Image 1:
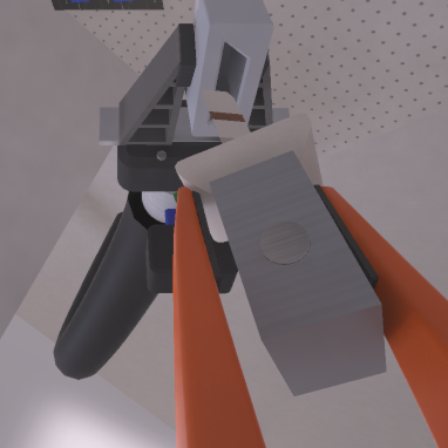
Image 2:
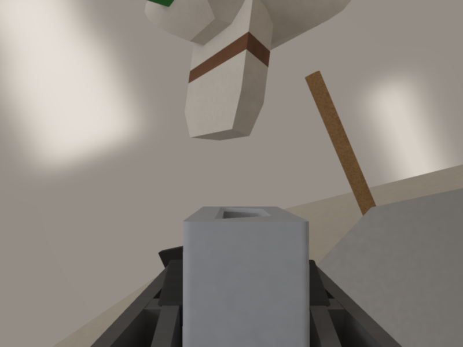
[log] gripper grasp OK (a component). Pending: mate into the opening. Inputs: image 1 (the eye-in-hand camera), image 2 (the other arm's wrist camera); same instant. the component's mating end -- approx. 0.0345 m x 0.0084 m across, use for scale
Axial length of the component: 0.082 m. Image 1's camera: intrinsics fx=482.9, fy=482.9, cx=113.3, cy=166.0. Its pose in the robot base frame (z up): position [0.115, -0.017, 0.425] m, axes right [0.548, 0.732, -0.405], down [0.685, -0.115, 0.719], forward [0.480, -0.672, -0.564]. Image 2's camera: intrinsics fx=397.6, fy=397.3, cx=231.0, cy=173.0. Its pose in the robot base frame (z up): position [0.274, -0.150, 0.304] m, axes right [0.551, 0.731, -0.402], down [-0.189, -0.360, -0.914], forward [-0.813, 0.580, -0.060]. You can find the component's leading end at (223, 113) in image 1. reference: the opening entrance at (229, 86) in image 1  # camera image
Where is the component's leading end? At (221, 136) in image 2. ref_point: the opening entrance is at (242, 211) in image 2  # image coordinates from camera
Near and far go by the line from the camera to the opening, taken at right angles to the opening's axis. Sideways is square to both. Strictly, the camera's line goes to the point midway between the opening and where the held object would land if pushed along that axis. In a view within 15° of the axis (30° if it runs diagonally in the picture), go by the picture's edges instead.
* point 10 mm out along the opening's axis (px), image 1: (233, 103)
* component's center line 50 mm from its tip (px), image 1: (277, 236)
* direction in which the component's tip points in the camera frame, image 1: [-0.12, -0.71, 0.69]
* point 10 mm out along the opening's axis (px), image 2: (242, 167)
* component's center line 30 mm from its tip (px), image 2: (237, 9)
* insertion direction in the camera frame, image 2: [0.00, 1.00, -0.03]
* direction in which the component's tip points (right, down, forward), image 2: [-0.12, 0.99, -0.04]
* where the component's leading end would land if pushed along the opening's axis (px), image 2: (220, 211)
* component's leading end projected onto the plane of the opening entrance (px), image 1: (216, 81)
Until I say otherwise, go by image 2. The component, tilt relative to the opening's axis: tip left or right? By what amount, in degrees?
left, 7.2°
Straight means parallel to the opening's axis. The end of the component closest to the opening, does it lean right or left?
It leans left.
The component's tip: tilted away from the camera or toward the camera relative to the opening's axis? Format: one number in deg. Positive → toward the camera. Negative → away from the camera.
0.4
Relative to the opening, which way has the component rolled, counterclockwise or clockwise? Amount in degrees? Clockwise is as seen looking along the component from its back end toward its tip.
counterclockwise, 24.7°
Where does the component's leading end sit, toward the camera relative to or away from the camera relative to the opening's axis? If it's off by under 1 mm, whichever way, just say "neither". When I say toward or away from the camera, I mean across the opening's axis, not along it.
away
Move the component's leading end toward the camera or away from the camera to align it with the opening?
toward
